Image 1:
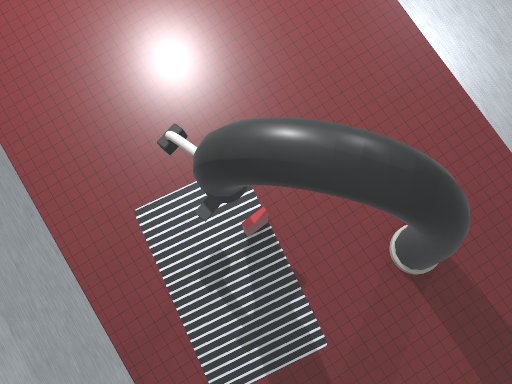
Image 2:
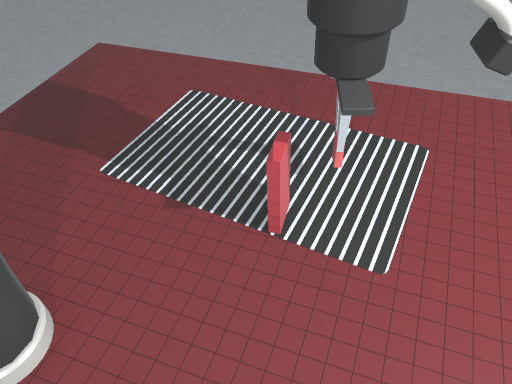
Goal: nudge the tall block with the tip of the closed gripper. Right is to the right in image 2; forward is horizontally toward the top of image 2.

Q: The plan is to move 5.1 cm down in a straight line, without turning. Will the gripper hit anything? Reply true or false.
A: false
